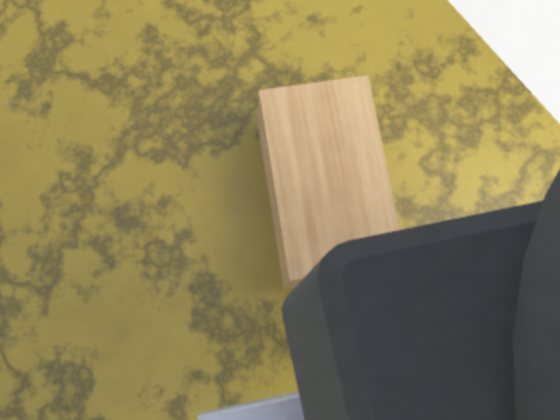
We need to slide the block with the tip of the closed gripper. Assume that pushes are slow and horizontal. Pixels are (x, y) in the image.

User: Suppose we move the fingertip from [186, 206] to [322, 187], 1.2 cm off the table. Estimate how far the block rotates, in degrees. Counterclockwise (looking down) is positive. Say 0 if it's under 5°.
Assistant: 0

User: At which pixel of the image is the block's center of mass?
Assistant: [324, 185]

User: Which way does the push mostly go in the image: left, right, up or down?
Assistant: right
